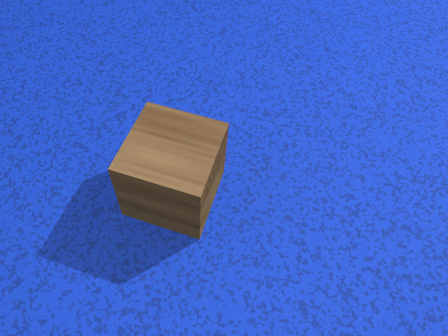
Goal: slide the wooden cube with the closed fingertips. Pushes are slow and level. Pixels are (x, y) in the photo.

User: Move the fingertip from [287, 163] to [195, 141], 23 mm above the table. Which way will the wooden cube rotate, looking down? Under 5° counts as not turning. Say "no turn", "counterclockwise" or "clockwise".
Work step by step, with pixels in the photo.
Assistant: In the photo, it goes mostly left.
The center of mass is at [173, 170]. Projected to the push's height, it's at [172, 164].
The push's line passes above the center of mass.
Pushing left, above the center of mass, turns it counterclockwise.
Answer: counterclockwise
